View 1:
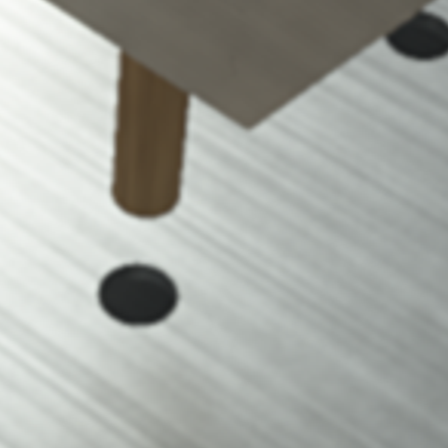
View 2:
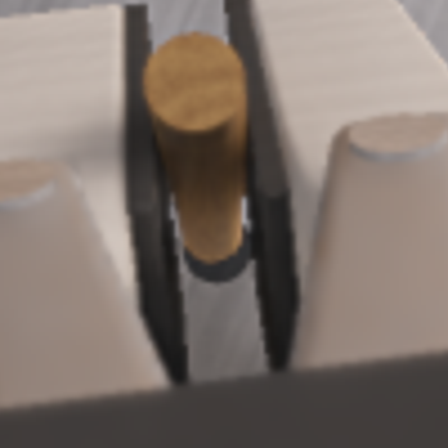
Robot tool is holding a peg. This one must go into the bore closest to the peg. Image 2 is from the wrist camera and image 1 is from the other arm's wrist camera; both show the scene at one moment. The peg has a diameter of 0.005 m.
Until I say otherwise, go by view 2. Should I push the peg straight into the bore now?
Yes. It's lined up and straight, so guide it straight in.
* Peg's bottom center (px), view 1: (145, 192)
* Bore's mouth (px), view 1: (138, 294)
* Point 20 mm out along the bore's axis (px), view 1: (152, 111)
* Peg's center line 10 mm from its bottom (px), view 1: (153, 94)
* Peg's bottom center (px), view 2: (211, 230)
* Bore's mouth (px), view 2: (217, 248)
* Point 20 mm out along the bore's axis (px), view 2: (214, 216)
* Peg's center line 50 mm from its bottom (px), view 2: (197, 110)
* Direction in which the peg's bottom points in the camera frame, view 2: [-0.03, 0.25, 0.97]
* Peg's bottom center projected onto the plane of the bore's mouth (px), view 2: (213, 248)
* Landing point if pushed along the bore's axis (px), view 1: (137, 297)
